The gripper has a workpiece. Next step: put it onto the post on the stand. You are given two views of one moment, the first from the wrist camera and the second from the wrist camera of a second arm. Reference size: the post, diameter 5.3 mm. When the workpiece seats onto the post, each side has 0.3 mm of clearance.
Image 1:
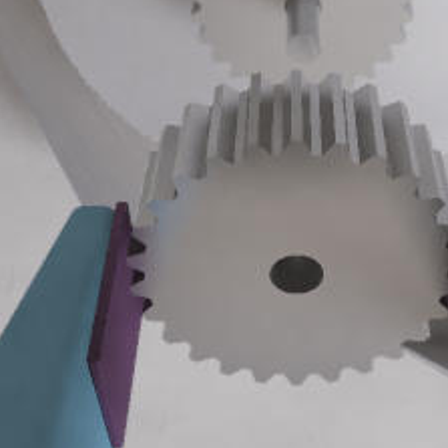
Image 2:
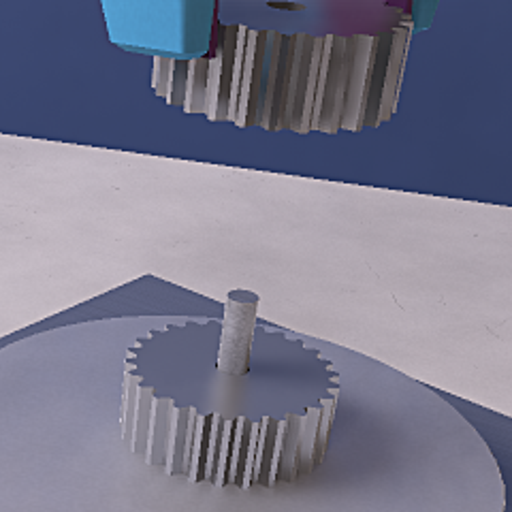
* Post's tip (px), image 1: (303, 49)
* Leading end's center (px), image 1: (296, 197)
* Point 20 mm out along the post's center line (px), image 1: (305, 128)
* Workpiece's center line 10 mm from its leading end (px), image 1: (296, 256)
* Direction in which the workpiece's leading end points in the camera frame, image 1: [-0.02, -0.53, 0.84]
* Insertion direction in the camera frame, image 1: [-0.02, -0.53, 0.84]
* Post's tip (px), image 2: (243, 296)
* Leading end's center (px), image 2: (272, 95)
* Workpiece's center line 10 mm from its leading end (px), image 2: (283, 26)
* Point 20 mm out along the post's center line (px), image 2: (260, 177)
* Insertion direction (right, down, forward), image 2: [-0.07, 0.82, 0.57]
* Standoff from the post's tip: 32.2 mm
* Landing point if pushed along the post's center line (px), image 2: (243, 291)
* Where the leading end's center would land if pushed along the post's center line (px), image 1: (295, 56)

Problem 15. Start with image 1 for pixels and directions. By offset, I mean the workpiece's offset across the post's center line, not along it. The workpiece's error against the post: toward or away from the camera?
Away

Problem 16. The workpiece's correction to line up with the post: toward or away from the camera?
Toward

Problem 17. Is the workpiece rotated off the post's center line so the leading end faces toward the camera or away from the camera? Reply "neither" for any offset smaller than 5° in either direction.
neither

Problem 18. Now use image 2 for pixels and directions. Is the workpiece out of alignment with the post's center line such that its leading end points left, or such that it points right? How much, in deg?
0.0°

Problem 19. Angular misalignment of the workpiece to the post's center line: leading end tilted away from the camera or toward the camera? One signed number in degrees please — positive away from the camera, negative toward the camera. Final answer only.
0.0
